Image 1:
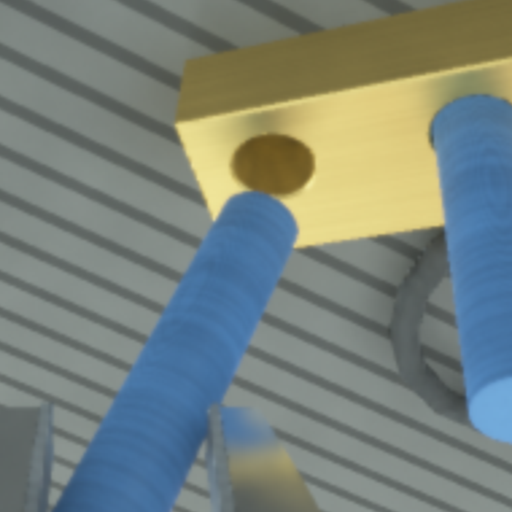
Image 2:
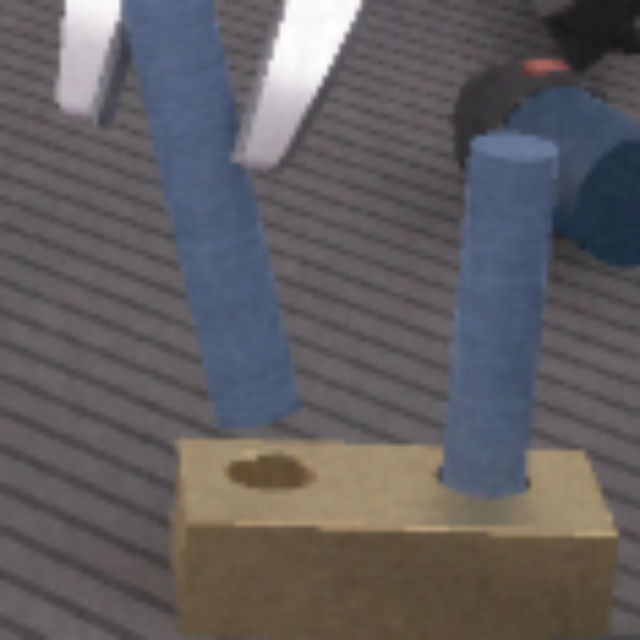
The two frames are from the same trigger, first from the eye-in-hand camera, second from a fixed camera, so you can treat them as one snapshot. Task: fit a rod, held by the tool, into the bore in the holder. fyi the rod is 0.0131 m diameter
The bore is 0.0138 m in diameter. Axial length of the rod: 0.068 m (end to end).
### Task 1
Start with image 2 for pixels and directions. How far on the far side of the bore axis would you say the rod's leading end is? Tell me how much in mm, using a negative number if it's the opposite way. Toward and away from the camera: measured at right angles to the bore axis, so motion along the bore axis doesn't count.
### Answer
-2.5
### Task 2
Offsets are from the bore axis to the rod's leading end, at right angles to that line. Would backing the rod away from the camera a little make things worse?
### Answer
No
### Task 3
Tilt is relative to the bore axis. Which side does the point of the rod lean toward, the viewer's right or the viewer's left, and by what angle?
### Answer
The viewer's right, 16°
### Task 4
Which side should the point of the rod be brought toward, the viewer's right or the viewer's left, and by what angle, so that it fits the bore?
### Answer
The viewer's left, 16°
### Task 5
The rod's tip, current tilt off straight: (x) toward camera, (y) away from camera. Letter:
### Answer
x
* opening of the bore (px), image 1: x=273, y=167
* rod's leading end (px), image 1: x=259, y=222
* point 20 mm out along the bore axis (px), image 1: x=269, y=251
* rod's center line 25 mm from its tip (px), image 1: x=204, y=330
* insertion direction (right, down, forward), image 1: [0.14, -0.64, 0.76]
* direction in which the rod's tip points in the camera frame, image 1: [0.41, -0.58, 0.70]
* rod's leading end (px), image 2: x=258, y=412
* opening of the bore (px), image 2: x=270, y=471
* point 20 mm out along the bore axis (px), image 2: x=278, y=350
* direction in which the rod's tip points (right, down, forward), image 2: [0.21, 0.94, 0.26]
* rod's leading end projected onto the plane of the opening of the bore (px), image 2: x=254, y=476
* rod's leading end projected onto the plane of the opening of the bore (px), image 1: x=262, y=180
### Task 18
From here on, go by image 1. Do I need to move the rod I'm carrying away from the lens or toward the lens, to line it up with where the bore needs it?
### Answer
I need to move it toward the lens.
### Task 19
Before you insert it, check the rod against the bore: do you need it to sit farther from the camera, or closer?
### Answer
Closer
